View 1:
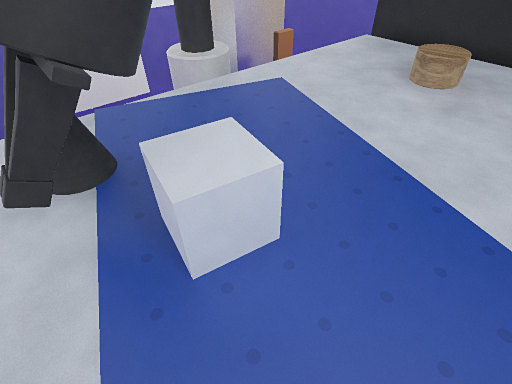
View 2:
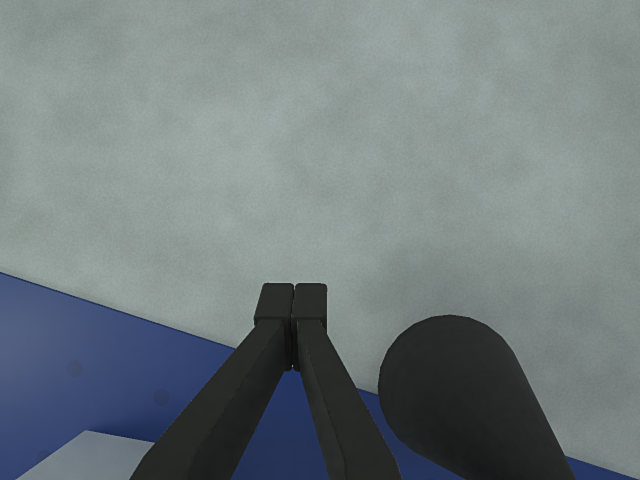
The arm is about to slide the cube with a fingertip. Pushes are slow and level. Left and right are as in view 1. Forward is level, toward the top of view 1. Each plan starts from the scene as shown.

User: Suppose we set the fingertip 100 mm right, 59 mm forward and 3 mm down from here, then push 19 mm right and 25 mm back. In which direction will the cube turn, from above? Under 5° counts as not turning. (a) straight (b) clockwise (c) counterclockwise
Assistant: b

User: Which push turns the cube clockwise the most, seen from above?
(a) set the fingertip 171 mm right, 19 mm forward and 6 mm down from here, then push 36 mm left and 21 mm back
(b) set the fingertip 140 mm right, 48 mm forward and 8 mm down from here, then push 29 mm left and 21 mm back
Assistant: (a)

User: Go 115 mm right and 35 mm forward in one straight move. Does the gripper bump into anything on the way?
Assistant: Yes.

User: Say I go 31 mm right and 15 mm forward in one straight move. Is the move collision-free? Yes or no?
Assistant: Yes

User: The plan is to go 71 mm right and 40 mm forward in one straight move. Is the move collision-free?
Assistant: Yes
